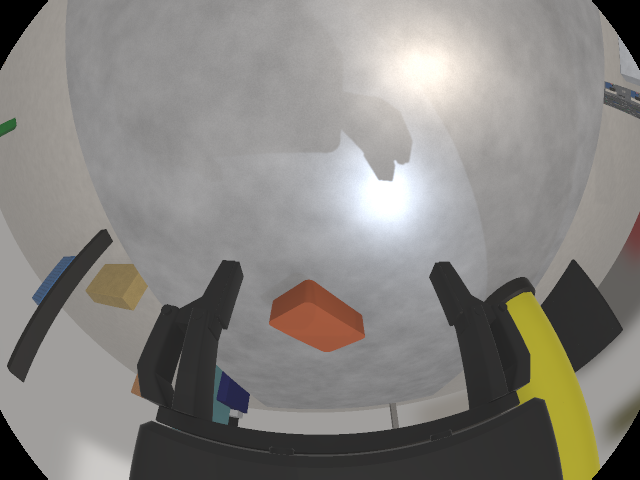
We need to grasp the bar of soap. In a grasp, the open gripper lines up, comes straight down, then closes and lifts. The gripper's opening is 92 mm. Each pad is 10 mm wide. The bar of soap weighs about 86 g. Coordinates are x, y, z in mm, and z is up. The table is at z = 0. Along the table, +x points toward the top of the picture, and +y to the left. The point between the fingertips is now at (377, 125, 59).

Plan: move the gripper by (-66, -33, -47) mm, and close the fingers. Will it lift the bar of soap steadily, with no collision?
No

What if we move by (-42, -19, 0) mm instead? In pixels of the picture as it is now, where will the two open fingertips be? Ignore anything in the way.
(289, 320) and (435, 315)

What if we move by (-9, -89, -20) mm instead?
(411, 256) and (515, 253)
